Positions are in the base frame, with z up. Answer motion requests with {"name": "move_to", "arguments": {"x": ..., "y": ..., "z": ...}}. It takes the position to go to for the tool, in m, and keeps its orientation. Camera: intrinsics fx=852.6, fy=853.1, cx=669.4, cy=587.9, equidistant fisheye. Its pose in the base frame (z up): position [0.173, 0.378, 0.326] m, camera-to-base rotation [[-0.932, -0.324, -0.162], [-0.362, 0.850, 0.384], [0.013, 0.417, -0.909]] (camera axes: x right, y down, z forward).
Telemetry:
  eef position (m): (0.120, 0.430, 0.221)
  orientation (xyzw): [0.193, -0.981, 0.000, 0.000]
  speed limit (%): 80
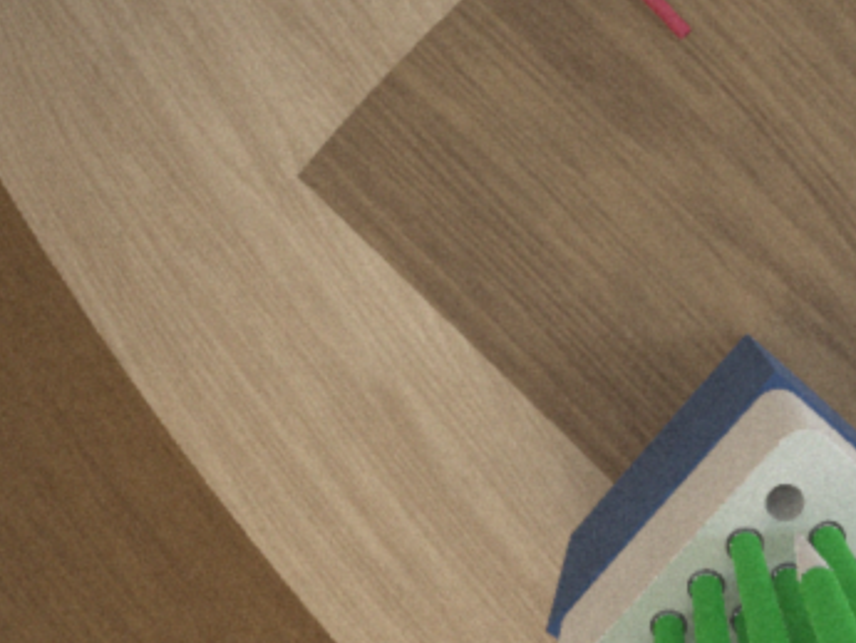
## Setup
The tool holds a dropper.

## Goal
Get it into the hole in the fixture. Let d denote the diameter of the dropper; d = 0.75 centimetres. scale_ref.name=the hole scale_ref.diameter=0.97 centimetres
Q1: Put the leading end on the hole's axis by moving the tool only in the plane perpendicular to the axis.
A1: {"name": "move_to", "arguments": {"x": 0.121, "y": 0.429, "z": 0.221}}
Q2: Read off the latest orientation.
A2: [0.193, -0.981, 0.000, 0.000]
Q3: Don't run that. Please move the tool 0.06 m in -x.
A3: {"name": "move_to", "arguments": {"x": 0.060, "y": 0.430, "z": 0.221}}
